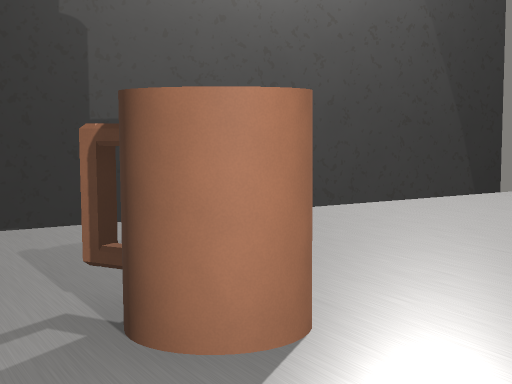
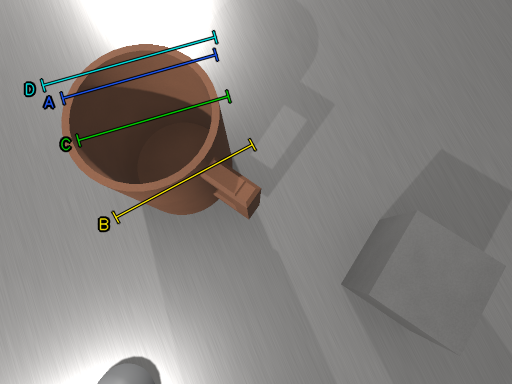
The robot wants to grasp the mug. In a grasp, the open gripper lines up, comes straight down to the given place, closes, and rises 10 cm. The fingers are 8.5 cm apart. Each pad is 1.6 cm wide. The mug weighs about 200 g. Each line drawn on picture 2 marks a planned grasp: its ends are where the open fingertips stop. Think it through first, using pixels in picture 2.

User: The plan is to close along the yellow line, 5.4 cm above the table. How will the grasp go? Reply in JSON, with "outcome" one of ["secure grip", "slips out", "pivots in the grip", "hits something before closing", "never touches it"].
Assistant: Open fingertips: (115, 217) and (252, 144)
Way in: clear.
The fingers overlap it by 3.6 cm from their tips.
Width at the pads: 5.9 cm
Once gripped, the pads press on it about 30° from head-on.
Weight: about 200 g
Center of mass: (178, 155), 2.2 cm horizontally from the middle of where it's gripped
The pads can hold that.
Answer: {"outcome": "secure grip"}
